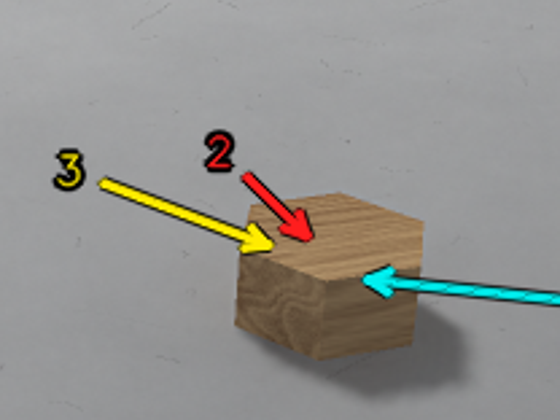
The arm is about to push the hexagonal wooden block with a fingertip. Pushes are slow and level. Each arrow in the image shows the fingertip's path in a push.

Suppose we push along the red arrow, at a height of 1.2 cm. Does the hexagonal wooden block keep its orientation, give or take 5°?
Yes.
